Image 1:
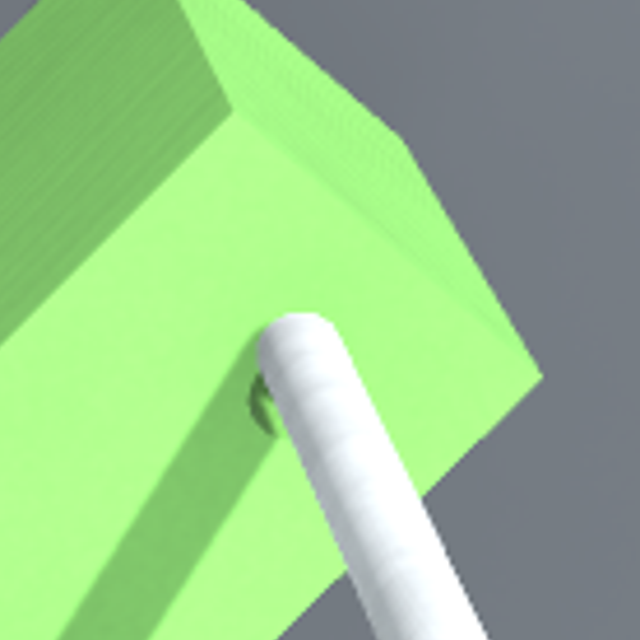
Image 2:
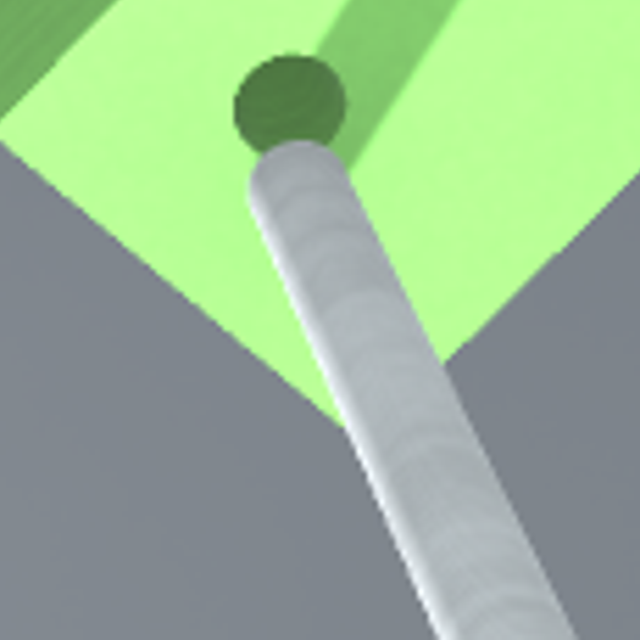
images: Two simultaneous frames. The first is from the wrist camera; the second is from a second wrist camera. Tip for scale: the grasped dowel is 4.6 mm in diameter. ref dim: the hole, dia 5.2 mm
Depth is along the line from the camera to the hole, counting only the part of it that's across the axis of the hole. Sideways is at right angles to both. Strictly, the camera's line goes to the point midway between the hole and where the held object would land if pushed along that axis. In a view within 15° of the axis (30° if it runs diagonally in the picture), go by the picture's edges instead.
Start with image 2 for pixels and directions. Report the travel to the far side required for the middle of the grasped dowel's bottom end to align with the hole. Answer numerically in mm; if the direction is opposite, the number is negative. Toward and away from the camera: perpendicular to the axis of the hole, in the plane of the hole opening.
-3.1

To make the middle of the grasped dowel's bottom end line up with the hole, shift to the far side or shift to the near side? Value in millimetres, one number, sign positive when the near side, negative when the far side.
3.1

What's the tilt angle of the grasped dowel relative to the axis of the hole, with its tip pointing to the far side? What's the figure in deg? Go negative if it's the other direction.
0
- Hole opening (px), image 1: (295, 397)
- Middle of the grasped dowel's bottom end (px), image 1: (298, 351)
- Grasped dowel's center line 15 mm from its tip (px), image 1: (364, 492)
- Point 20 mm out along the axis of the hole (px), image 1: (383, 593)
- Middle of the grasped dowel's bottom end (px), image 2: (297, 188)
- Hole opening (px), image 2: (289, 107)
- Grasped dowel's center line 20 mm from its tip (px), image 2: (404, 418)
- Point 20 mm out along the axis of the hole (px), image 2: (395, 328)
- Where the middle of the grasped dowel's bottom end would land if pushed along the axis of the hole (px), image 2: (291, 175)
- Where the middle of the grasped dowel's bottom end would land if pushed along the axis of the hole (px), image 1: (294, 341)
